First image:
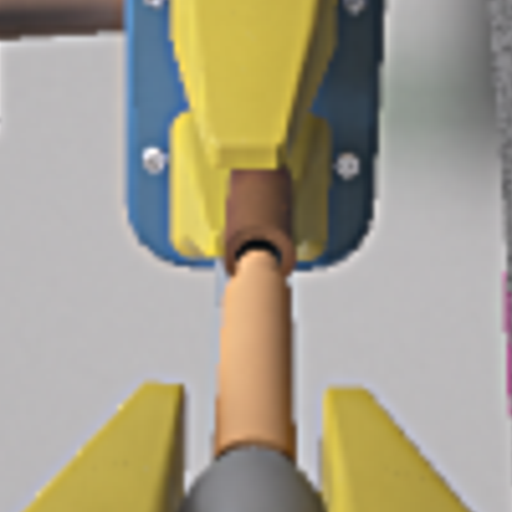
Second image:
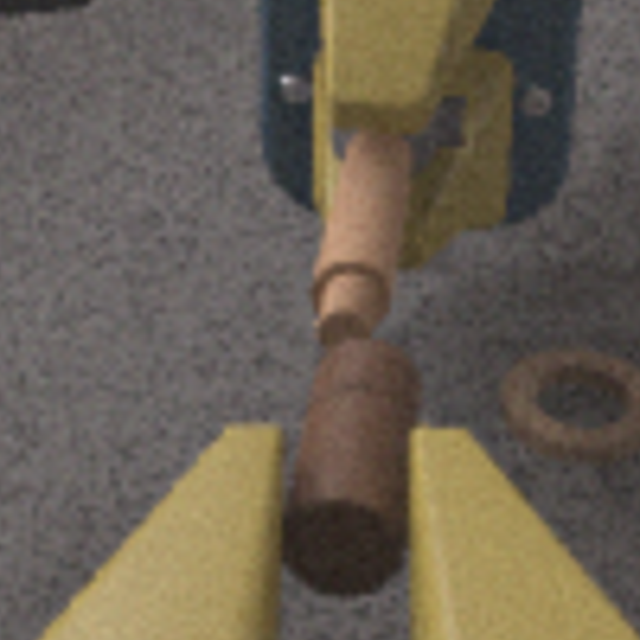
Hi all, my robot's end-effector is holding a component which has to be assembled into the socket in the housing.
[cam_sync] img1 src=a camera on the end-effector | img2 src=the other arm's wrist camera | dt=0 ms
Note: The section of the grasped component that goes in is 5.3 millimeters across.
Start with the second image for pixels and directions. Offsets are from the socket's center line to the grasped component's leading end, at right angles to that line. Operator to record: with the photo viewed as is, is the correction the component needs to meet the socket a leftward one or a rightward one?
Rightward
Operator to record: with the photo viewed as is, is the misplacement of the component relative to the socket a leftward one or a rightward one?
Leftward
